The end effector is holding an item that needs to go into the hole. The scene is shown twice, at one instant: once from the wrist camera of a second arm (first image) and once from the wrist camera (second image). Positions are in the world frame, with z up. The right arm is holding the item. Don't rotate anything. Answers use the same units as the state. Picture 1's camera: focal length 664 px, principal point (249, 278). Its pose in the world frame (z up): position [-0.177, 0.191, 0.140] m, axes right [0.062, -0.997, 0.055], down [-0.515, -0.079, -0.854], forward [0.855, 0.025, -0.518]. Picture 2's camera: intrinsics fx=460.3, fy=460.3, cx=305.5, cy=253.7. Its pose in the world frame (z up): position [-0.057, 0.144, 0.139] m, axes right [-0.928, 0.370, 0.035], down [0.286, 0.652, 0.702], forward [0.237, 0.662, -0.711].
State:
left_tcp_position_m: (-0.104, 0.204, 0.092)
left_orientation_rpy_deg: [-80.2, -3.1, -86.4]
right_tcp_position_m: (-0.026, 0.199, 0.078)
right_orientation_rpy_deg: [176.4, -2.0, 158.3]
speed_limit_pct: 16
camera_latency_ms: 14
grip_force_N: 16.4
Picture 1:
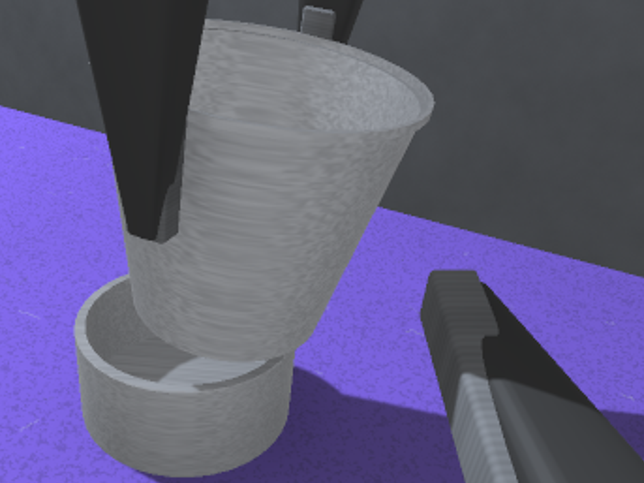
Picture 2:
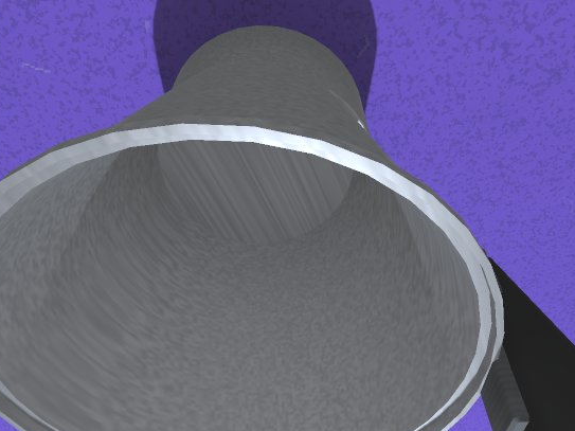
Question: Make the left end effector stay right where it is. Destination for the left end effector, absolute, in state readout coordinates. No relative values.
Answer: (-0.104, 0.204, 0.092)
